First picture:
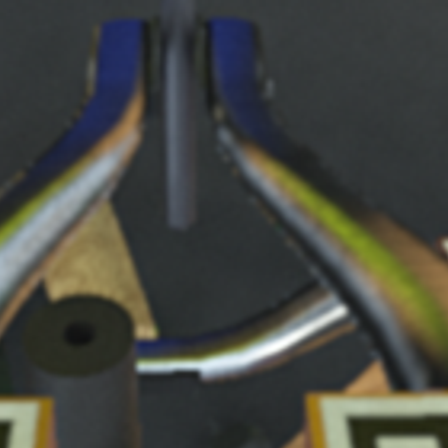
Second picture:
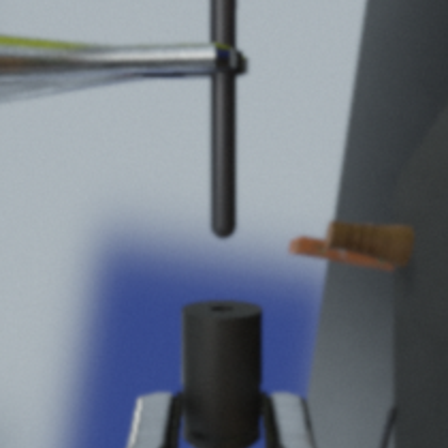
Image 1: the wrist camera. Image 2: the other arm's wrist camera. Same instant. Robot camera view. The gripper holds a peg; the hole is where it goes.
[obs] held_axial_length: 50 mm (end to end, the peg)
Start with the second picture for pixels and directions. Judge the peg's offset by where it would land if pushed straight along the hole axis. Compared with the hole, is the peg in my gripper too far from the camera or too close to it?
It's too close to the camera.

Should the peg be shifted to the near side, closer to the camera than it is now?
No
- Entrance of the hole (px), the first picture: (79, 333)
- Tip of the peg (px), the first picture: (178, 226)
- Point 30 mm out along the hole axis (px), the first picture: (71, 153)
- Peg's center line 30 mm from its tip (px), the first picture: (177, 35)
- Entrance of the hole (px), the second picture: (221, 308)
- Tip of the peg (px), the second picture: (223, 238)
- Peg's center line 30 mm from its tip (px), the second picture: (223, 59)
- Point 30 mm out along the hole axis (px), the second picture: (221, 152)
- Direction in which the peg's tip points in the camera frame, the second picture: [0.00, 0.99, 0.16]
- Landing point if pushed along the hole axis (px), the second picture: (223, 326)
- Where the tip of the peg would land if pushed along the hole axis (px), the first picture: (179, 315)
